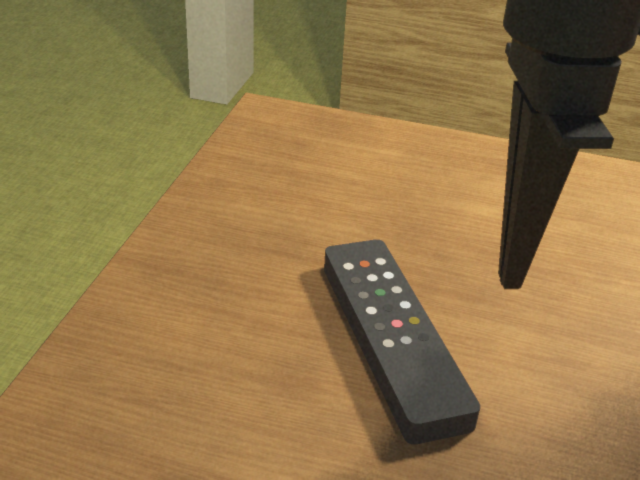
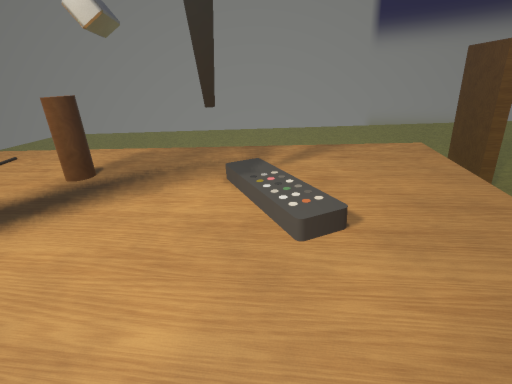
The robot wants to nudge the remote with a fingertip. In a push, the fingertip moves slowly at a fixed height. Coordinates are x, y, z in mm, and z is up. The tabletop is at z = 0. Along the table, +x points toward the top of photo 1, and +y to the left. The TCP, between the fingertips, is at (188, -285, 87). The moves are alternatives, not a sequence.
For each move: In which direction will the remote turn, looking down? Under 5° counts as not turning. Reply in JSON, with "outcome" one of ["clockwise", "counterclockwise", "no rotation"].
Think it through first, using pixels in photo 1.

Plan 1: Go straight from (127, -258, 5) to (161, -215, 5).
Center of mass: (393, 330)
Path: (453, 462) to (375, 414)
Looking along the push, its line passes 64 mm left of the center of mass.
Pushing on the left turns it clockwise.
Answer: {"outcome": "clockwise"}

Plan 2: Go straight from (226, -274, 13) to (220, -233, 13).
Center of mass: (393, 330)
Path: (460, 333) to (398, 336)
Looking along the push, its line passes 10 mm left of the center of mass.
Pushing on the left turns it clockwise.
Answer: {"outcome": "clockwise"}

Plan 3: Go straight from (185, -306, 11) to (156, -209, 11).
Center of mass: (393, 330)
Path: (520, 381) to (365, 412)
Looking along the push, its line passes 65 mm left of the center of mass.
Pushing on the left turns it clockwise.
Answer: {"outcome": "clockwise"}
